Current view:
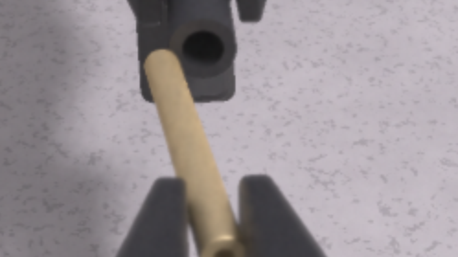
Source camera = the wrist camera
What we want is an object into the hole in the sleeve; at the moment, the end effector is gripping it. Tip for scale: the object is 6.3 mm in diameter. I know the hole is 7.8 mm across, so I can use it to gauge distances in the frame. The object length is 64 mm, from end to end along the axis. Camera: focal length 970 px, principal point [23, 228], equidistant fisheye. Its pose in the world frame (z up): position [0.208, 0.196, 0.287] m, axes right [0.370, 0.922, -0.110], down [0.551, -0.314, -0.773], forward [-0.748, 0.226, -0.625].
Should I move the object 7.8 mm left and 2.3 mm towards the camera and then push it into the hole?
Not yet. That move goes the wrong way. Swing the object's back end 7 degrees left and 7 degrees away from the camera, pivoting on its tip. Shift the object 7.8 mm right and 2.3 mm towards the camera. Then guide it straight in.
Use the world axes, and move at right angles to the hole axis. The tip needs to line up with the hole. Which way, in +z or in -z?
+z
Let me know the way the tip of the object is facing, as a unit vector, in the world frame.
[-0.93, 0.36, -0.12]
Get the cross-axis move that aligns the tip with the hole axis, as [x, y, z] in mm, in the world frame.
[3.7, 6.8, 2.4]
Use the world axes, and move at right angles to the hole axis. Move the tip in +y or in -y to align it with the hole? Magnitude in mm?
+y, 6.8 mm
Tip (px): [161, 65]
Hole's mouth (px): [203, 49]
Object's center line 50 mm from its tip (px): [206, 203]
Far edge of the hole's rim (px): [203, 67]
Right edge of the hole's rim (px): [224, 48]
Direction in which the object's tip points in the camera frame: [0.00, -0.53, 0.85]
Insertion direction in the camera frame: [0.11, -0.64, 0.76]
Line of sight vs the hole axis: 29 degrees
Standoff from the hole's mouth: 1.4 mm
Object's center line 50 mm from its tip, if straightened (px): [162, 243]
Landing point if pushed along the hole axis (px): [161, 61]
